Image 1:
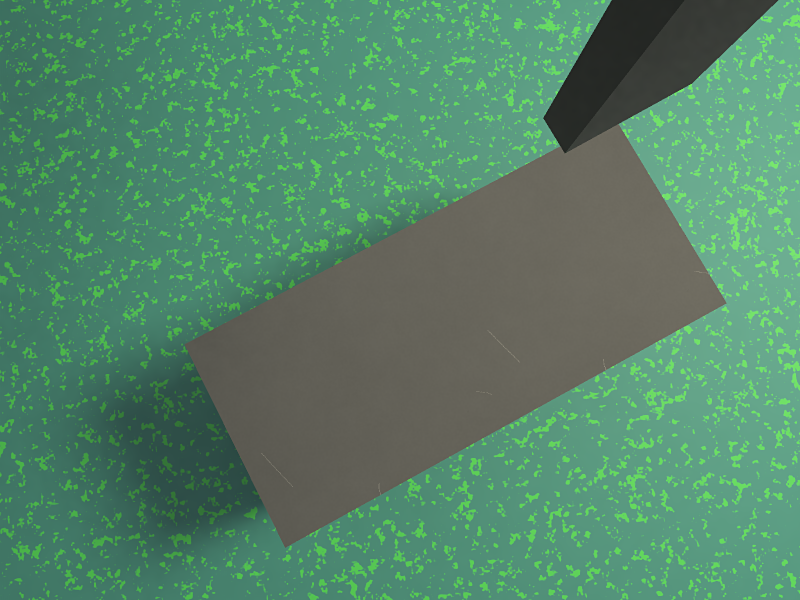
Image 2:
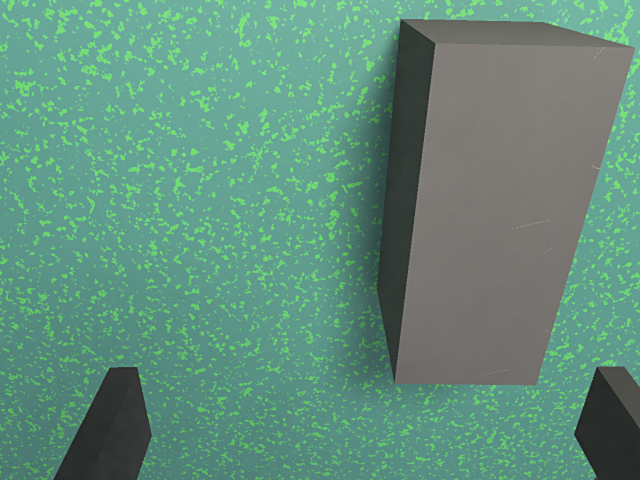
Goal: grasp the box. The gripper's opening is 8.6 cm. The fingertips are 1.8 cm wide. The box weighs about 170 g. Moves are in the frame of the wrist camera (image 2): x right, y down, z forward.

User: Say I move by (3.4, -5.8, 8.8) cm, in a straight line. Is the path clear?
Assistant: No

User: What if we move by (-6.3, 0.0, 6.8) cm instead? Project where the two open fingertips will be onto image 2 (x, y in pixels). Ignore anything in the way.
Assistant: (25, 334) and (287, 334)

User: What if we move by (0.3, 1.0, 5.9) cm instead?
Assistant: (220, 372) and (497, 372)

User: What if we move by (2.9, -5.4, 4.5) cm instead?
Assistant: (302, 159) and (605, 160)

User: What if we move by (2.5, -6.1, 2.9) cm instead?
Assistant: (283, 121) and (621, 122)

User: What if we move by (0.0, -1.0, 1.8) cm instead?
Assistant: (173, 330) and (542, 330)

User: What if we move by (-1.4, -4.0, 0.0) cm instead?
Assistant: (77, 194) and (513, 194)
